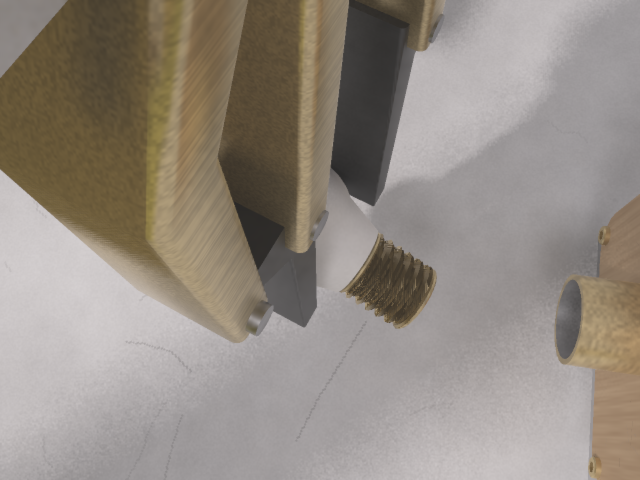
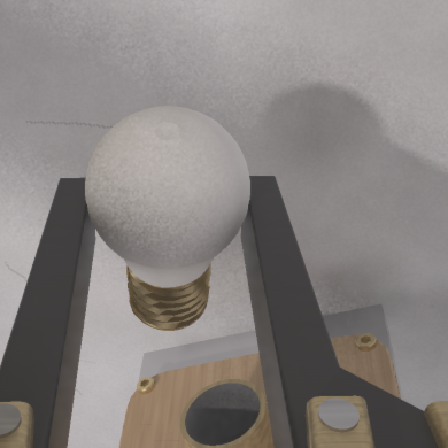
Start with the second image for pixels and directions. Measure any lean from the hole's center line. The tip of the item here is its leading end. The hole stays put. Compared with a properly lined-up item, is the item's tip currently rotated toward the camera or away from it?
The tip is rotated 26° away from the camera.
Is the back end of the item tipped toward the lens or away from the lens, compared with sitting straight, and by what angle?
Toward the lens, 26°
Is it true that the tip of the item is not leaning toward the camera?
Yes
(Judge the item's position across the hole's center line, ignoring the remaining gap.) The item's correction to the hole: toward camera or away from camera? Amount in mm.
Toward camera, 0.8 mm.
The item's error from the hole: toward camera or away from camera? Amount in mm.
Away from camera, 0.8 mm.
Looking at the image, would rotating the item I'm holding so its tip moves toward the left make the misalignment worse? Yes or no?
Yes
